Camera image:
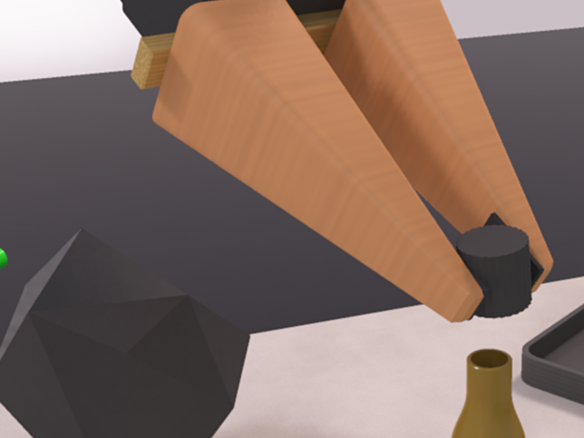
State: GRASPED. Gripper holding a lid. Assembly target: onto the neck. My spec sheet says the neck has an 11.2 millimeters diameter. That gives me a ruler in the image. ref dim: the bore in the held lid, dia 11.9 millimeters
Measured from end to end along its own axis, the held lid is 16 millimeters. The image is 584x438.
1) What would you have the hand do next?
Tilt the lid's back end 4 degrees right and 4 degrees to the far side, pivoting on its bottom. Shift the lid 1.5 mm left and 3.4 mm to the near side. Then push it straight on.
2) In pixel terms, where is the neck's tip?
(489, 358)
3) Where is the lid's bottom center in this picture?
(496, 300)
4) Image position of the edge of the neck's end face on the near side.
(489, 370)
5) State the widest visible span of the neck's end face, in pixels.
46 px
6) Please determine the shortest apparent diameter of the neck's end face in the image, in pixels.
22 px
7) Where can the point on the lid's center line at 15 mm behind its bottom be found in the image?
(492, 244)
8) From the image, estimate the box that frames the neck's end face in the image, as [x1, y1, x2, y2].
[466, 348, 512, 370]
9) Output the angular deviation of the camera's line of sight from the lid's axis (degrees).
61 degrees
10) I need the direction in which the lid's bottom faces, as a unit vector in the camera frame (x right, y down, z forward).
[0.09, 0.88, 0.47]
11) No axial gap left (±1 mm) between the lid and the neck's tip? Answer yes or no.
No
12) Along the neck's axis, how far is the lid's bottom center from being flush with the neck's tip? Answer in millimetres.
14.0 mm
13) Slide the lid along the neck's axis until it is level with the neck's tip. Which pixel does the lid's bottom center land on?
(495, 352)
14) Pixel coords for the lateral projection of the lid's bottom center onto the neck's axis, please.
(490, 306)
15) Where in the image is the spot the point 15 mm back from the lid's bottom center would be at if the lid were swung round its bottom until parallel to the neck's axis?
(497, 243)
